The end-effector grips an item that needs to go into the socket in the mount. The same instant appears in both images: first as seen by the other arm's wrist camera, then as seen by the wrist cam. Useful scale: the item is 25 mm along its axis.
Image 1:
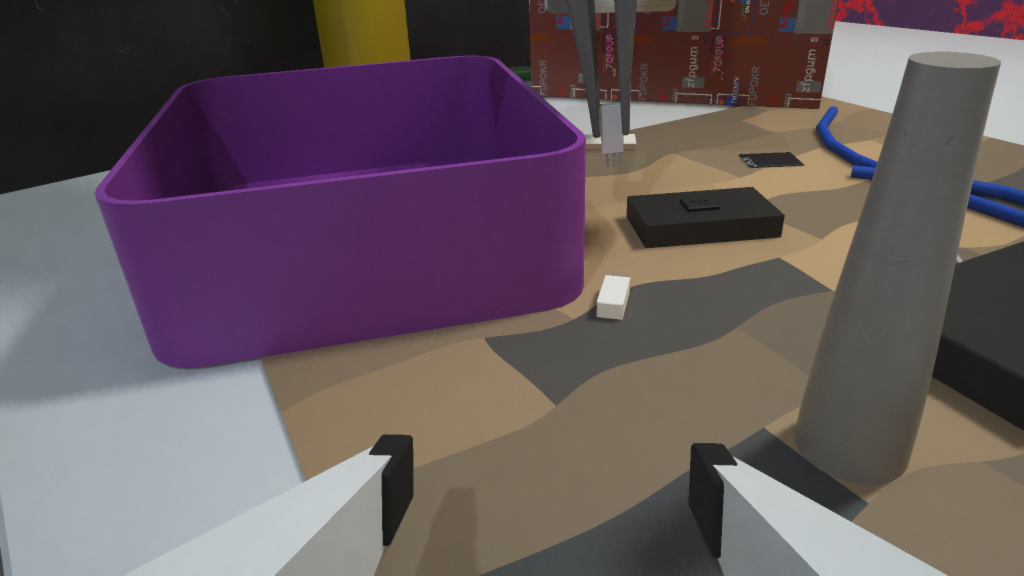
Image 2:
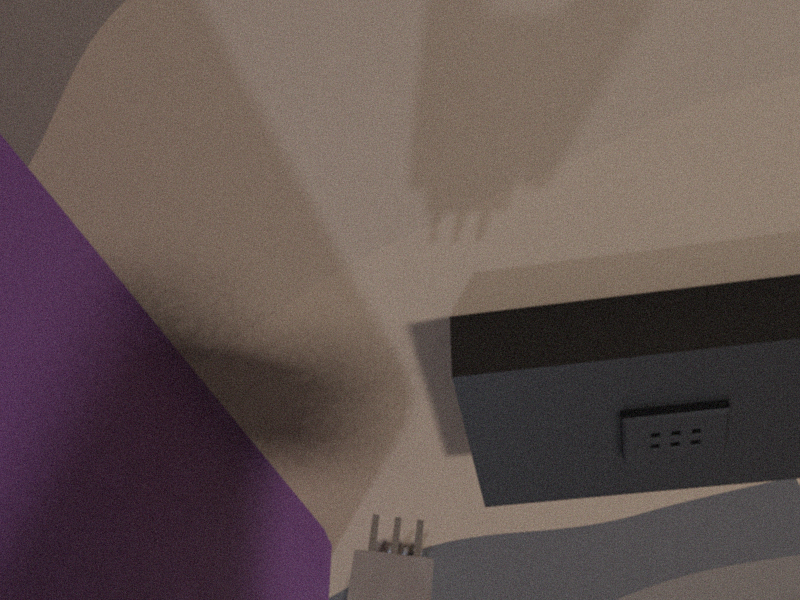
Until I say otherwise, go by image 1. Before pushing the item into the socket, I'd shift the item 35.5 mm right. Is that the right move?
Not yet. Tilt the item's rear end 6° right and 8° closer to the camera, pivoting on its tip. Turn it 15° counterclockwise, as seen from its rear end. Then make that move, and push it straight in.

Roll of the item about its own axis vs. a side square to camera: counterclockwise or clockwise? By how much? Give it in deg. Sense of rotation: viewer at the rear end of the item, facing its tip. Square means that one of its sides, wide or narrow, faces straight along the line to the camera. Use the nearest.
Unclear from this view: probably between 19° clockwise and 14° counterclockwise. A closer look or another angle would help.
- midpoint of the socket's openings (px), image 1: [699, 201]
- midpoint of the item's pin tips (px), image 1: [613, 166]
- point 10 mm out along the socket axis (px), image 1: [702, 178]
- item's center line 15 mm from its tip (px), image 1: [611, 129]
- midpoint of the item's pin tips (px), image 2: [397, 525]
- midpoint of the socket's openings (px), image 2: [675, 439]
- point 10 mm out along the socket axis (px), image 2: [691, 509]
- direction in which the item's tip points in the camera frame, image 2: [0.09, -0.64, 0.76]
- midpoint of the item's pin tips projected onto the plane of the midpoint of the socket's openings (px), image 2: [398, 421]
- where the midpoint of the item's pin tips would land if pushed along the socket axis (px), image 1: [612, 198]
